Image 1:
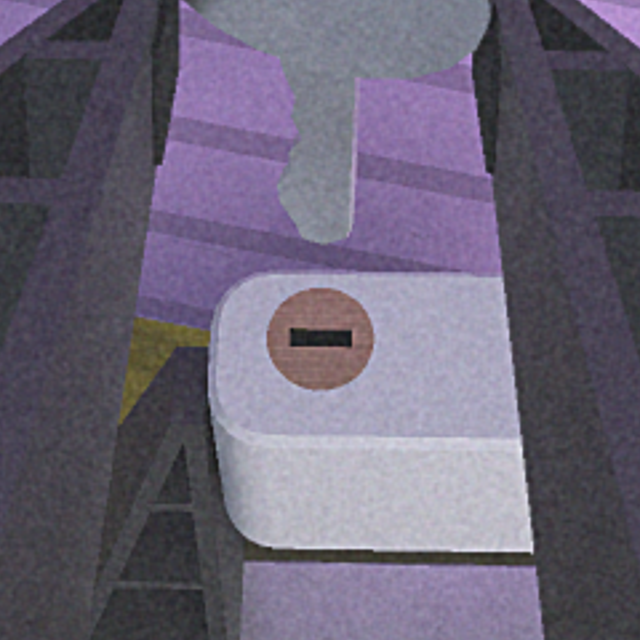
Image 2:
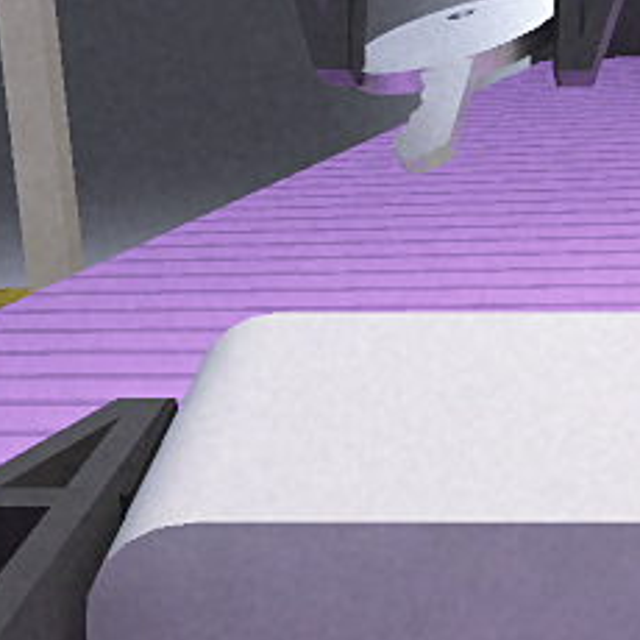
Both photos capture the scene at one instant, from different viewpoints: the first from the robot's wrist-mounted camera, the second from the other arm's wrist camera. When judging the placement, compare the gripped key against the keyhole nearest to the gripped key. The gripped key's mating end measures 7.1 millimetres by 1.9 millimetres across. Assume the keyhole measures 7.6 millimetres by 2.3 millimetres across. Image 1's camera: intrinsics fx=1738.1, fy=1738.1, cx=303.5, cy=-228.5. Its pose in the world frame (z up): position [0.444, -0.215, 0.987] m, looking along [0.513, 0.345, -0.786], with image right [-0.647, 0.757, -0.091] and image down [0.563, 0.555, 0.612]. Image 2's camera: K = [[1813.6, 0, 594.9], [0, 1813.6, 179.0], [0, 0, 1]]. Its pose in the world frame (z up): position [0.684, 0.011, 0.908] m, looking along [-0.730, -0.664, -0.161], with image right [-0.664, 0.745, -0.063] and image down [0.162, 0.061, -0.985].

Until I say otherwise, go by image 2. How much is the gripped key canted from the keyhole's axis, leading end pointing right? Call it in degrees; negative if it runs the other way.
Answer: -1
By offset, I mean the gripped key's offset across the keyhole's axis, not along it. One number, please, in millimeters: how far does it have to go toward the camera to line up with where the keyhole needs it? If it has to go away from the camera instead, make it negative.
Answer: -9.7 mm
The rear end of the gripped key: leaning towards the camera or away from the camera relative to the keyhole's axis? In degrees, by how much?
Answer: 2 deg towards
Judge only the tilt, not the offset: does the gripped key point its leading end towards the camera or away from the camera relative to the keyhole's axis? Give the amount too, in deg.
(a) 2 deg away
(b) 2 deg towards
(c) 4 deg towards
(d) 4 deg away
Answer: a
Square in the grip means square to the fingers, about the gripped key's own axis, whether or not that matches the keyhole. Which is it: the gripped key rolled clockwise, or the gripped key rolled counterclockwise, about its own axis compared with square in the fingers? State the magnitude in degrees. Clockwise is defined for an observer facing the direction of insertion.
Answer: 15 deg clockwise
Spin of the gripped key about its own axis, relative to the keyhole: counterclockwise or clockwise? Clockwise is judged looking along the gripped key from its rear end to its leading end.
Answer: Clockwise
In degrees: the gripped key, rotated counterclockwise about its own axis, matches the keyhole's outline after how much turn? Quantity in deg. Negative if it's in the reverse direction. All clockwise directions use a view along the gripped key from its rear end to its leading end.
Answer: 15
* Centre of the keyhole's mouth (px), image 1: [320, 338]
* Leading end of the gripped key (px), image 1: [315, 233]
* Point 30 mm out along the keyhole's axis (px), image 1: [315, 217]
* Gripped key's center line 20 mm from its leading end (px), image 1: [316, 131]
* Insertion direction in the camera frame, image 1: [0.02, 0.68, 0.74]
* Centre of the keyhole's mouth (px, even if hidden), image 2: [363, 450]
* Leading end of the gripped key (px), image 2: [416, 166]
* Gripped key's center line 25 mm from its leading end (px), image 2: [440, 93]
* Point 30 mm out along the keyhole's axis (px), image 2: [400, 310]
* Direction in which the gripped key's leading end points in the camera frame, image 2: [-0.02, 0.35, -0.94]
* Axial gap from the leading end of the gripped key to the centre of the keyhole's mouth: 45.3 mm
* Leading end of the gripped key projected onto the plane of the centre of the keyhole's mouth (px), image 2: [364, 341]
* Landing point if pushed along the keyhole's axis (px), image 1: [322, 418]
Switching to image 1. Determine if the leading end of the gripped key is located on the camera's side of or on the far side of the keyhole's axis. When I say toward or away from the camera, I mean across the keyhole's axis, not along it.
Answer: Camera's side
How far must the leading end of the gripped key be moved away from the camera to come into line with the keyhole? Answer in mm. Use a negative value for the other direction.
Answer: 9.9
